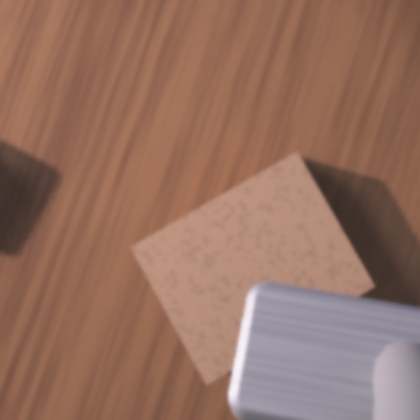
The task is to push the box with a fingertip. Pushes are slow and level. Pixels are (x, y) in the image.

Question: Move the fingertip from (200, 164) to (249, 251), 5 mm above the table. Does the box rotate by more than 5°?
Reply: No

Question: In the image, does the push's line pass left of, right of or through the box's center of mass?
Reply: Through it

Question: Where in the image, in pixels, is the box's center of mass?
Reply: (254, 263)
